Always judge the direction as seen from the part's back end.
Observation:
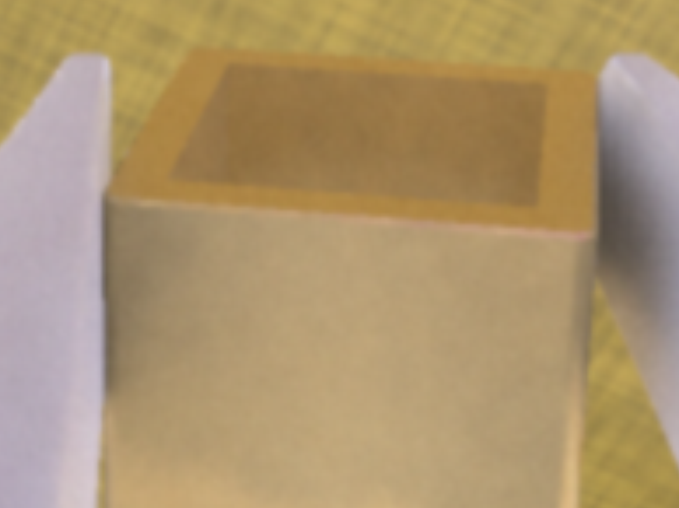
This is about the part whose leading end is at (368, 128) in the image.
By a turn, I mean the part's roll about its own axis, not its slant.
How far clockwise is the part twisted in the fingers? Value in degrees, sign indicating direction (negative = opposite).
-11
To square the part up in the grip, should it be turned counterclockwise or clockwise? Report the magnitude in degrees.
11° clockwise
